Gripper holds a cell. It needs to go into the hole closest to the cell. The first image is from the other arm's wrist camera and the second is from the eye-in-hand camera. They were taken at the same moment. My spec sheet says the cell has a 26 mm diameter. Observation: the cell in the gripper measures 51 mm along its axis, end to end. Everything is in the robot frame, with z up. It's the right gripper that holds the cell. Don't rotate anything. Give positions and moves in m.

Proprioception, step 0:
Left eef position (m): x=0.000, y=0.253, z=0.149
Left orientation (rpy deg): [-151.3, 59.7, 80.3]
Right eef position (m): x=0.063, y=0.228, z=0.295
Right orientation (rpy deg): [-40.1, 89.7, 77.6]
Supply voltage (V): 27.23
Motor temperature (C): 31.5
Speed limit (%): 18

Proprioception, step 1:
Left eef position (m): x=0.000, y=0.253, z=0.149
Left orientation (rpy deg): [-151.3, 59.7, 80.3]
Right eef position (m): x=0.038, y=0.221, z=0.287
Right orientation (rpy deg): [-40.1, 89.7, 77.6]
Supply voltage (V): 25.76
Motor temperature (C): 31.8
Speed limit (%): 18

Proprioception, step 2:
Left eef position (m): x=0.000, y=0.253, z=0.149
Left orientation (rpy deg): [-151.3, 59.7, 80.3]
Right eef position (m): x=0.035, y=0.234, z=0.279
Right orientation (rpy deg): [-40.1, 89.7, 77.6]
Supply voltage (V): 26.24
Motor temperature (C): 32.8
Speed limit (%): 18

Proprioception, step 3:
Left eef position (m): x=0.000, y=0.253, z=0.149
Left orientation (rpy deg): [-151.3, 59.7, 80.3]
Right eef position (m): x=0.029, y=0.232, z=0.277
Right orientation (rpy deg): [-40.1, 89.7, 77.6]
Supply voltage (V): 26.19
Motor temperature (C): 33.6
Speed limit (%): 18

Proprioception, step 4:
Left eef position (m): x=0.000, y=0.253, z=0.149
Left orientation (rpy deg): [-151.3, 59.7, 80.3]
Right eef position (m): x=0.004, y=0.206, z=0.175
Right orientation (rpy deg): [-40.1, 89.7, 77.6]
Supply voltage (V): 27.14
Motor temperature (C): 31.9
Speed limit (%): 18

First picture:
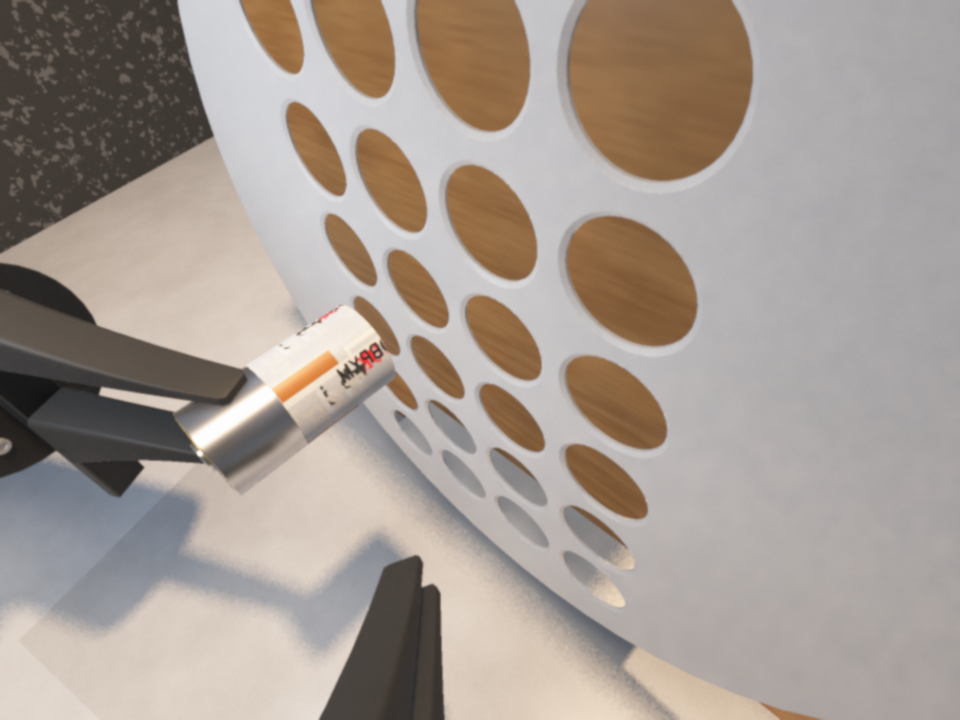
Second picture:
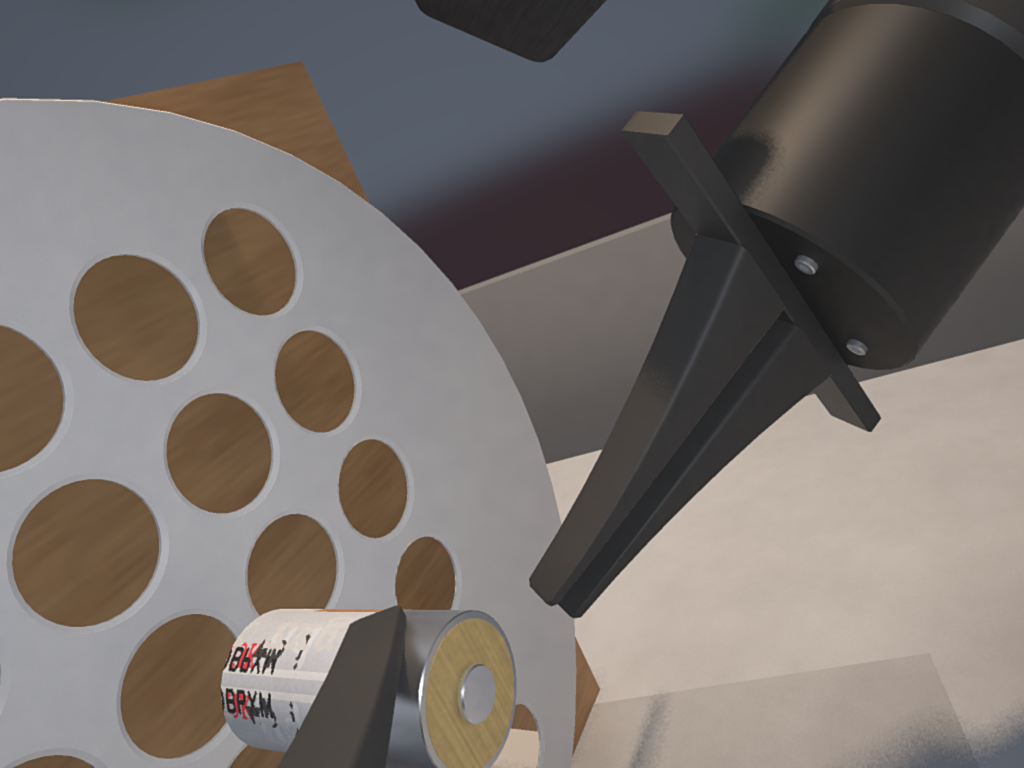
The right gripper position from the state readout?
x=0.004, y=0.206, z=0.175
